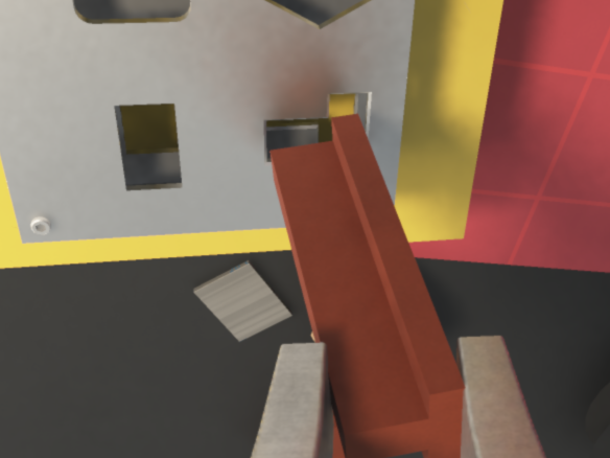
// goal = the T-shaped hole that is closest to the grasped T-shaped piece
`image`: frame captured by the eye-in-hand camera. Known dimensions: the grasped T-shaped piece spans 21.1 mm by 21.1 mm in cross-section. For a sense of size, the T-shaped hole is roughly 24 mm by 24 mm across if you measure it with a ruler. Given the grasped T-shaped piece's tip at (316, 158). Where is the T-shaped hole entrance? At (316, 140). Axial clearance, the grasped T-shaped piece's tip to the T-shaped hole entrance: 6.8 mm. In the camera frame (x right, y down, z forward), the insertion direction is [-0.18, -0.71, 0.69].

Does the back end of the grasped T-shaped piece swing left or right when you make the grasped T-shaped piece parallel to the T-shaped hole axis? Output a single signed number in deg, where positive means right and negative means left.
-2

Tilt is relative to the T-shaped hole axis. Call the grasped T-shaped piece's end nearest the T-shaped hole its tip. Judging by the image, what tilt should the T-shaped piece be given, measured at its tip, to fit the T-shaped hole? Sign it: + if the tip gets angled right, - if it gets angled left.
2°

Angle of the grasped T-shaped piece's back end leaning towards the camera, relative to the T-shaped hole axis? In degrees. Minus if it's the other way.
-1

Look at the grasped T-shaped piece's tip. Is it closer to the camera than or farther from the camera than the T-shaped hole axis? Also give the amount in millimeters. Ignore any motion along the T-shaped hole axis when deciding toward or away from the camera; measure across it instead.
farther, 0.2 mm

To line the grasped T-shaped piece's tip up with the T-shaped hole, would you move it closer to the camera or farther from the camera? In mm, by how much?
closer, 0.2 mm

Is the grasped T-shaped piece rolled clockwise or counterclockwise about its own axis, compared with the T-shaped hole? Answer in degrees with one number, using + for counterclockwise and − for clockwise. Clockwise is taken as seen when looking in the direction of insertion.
5

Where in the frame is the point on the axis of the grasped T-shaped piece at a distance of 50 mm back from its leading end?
(360, 300)

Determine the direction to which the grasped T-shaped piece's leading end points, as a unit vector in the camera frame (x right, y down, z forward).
[-0.22, -0.70, 0.68]

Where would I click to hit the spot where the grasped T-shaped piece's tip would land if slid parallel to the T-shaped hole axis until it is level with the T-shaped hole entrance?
(312, 142)

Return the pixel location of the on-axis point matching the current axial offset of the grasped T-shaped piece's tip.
(320, 156)

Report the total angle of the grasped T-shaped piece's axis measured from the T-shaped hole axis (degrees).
2 degrees
